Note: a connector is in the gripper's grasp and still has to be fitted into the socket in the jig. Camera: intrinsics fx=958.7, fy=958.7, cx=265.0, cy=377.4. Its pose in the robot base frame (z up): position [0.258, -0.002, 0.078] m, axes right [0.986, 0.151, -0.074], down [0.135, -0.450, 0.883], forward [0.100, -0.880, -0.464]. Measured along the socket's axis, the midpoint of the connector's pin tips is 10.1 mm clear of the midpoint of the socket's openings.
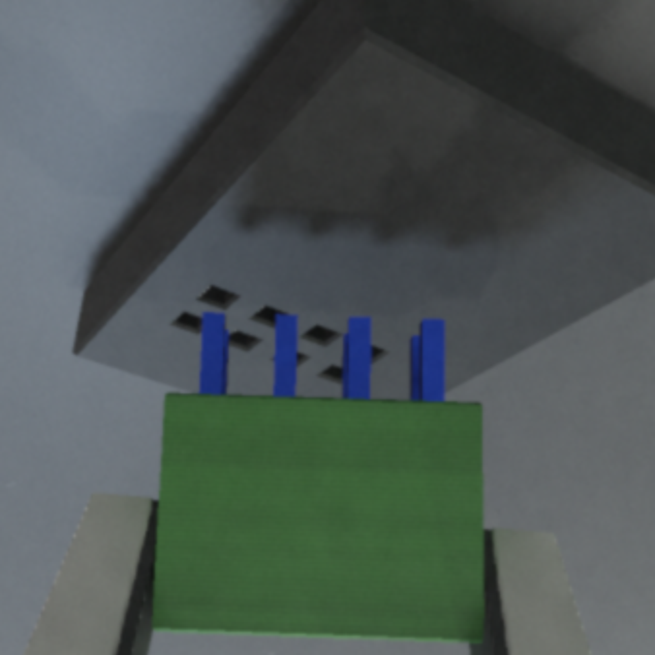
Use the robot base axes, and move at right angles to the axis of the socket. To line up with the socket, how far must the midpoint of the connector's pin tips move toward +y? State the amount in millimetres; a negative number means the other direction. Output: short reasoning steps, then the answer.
Move to the right ≈ -5.0 mm, along [0.99, 0.15, 0.00]
Move further from the camera ≈ 20.7 mm, along [0.15, -0.99, 0.00]
y: -5.0 × 0.15 + 20.7 × -0.99 = -21.2 mm
Final answer: -21.2
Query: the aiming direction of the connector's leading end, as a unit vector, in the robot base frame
[-0.08, 0.29, -0.95]
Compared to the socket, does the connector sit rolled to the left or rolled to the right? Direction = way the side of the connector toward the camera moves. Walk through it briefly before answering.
Across its leading end, its midline runs from (206, 323) to (437, 330)
Matched to the socket, that would run from (218, 309) to (413, 342)
So it's rolled about 30° to the left
Final answer: Left
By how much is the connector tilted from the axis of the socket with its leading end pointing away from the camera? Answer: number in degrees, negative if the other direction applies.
-17
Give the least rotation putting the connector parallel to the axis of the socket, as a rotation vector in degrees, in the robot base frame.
[-17, -5, 0]
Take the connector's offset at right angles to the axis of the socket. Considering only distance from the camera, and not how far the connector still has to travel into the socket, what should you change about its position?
Move it farther from the camera
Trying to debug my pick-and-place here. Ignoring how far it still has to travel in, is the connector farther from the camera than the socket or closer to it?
Closer
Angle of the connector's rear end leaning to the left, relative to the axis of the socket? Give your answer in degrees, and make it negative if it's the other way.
-2
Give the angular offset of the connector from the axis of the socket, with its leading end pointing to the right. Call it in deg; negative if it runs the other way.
-2
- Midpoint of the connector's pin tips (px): (321, 326)
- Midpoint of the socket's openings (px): (281, 338)
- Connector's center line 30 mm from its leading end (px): (315, 595)
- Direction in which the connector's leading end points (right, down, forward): [0.03, -0.98, 0.18]
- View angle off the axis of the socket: 60 degrees
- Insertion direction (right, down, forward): [0.07, -0.88, 0.46]
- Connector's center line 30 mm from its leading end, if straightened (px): (307, 584)
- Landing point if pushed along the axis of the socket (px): (325, 254)
